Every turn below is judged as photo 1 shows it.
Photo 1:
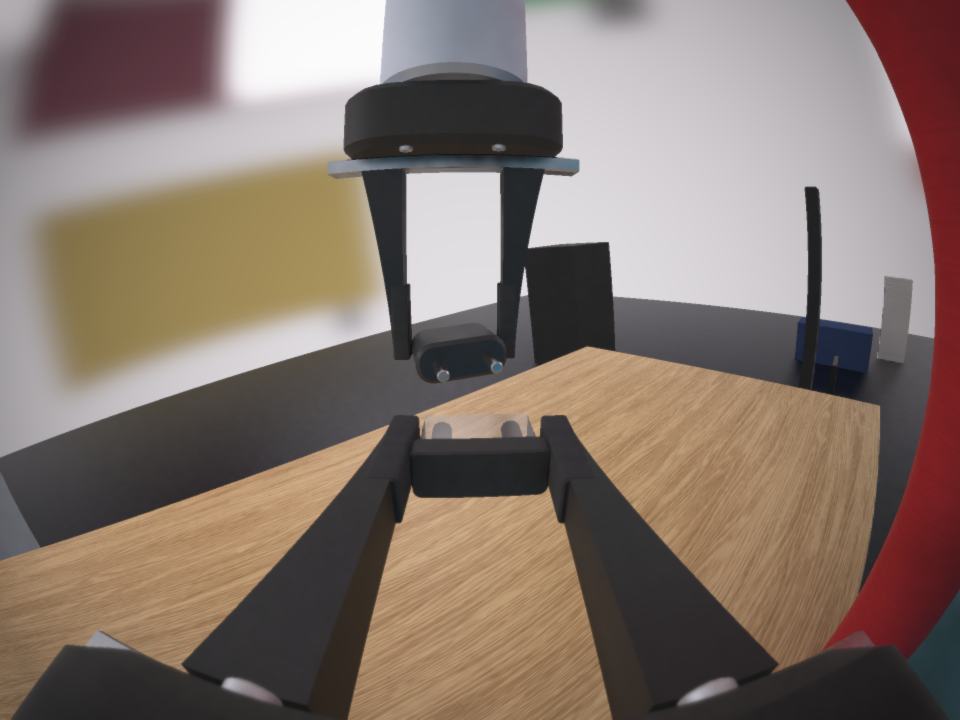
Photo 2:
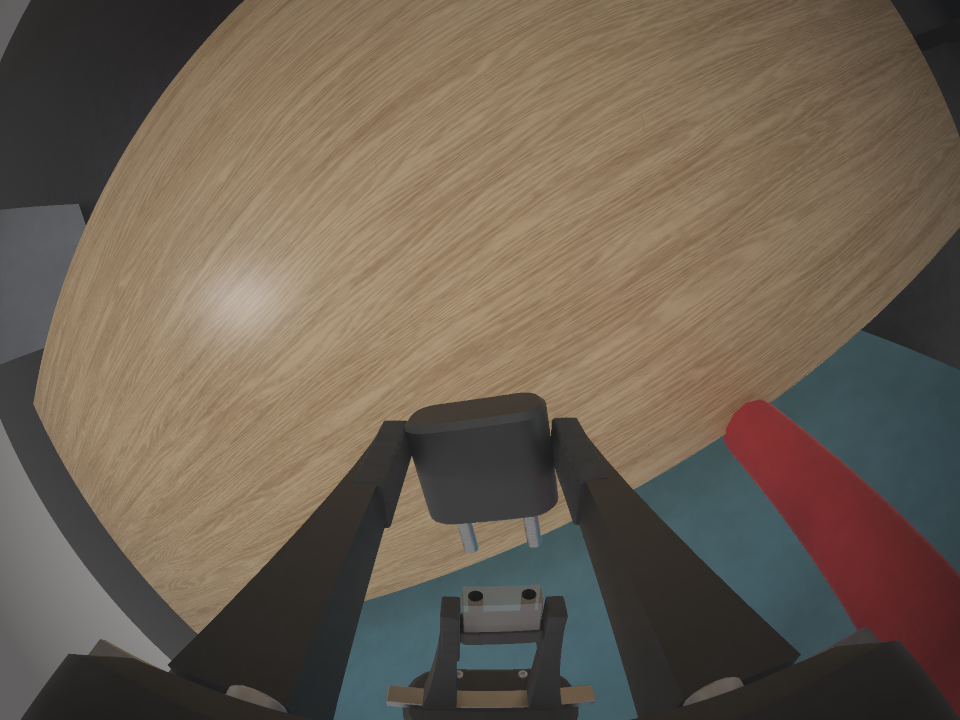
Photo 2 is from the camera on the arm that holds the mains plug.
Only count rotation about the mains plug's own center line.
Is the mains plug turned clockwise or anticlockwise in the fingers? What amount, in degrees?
6° anticlockwise
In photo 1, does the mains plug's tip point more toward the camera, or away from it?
toward
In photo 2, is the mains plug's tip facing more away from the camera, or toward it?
away
